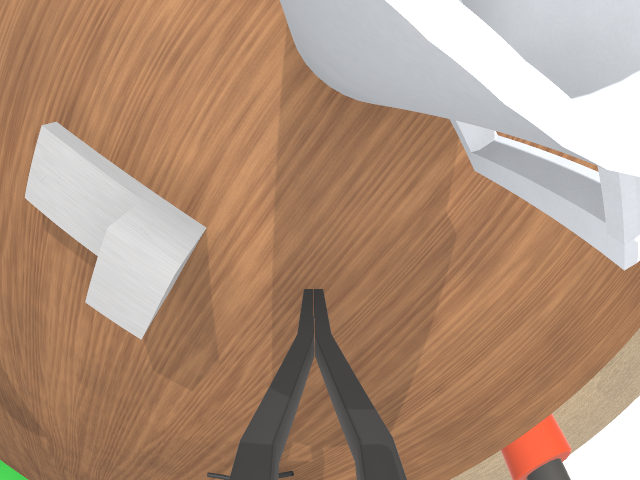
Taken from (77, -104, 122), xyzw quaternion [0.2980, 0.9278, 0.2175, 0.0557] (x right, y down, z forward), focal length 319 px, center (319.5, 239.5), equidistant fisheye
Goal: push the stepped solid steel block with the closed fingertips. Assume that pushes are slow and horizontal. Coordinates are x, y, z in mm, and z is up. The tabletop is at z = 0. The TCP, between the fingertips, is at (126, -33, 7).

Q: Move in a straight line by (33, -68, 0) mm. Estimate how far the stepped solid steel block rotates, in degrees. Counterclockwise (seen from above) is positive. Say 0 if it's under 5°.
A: 14

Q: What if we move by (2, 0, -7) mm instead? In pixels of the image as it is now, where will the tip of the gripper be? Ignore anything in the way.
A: (310, 293)

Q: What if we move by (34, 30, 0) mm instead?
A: (295, 366)

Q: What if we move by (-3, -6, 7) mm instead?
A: (311, 298)

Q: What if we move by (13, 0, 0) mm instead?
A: (290, 314)

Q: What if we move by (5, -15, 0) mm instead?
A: (284, 283)

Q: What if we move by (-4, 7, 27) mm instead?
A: (333, 347)

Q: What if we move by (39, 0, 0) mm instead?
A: (250, 336)
